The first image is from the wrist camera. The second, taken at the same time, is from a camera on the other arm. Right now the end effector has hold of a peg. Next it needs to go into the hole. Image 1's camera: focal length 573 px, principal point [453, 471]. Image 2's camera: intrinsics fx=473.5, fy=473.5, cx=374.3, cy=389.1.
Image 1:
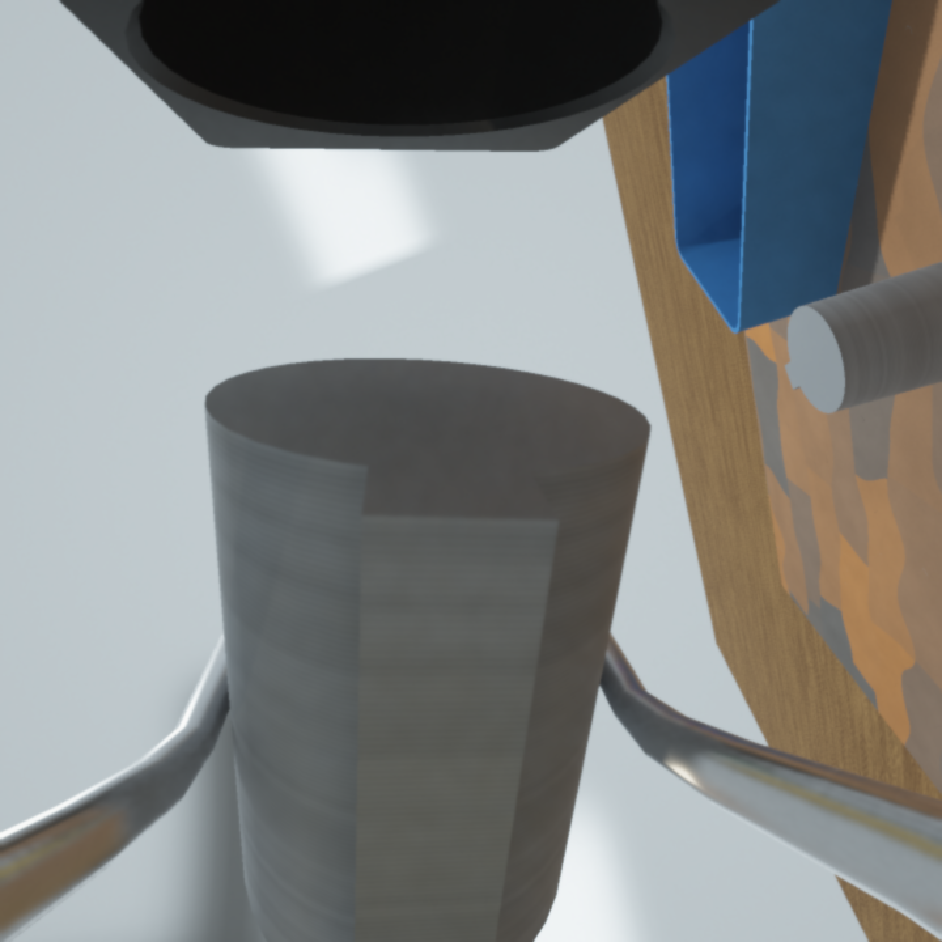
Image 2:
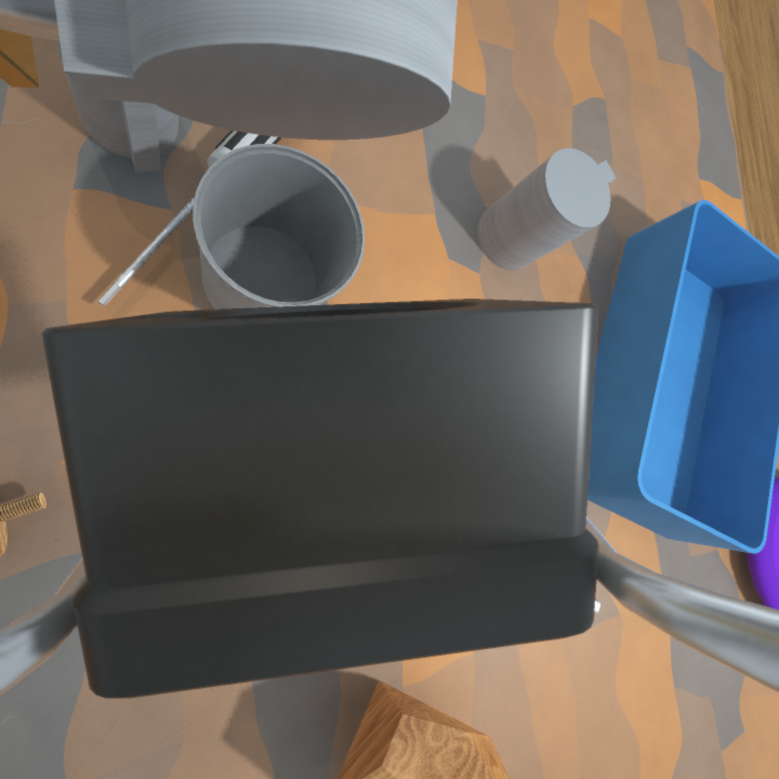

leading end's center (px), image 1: [432, 396]
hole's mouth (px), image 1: [408, 77]

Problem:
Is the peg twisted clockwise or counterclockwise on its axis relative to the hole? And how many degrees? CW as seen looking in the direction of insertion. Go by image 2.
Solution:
4° counterclockwise

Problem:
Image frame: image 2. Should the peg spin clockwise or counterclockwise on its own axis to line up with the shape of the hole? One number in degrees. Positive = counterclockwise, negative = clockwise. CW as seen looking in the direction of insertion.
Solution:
-4
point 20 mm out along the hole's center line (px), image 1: [418, 321]

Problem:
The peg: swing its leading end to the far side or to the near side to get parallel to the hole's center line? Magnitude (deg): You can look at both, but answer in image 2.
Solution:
5° to the near side

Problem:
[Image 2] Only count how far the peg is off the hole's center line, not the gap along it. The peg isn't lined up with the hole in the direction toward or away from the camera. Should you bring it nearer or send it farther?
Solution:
Nearer

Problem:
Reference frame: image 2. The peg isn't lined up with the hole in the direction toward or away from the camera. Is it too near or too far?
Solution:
Too far
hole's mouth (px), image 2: [330, 308]

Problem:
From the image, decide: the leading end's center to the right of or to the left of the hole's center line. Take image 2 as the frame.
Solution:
left

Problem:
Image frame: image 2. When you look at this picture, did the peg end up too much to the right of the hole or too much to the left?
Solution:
left
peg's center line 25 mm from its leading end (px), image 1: [419, 618]
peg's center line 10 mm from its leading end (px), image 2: [298, 18]
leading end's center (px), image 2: [299, 106]

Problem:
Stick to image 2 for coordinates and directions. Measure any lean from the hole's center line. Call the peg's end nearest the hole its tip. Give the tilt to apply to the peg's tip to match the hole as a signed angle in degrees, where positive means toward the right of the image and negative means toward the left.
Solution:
+3°
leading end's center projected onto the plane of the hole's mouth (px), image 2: [312, 309]
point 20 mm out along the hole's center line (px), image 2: [322, 159]
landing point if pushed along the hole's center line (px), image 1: [421, 66]
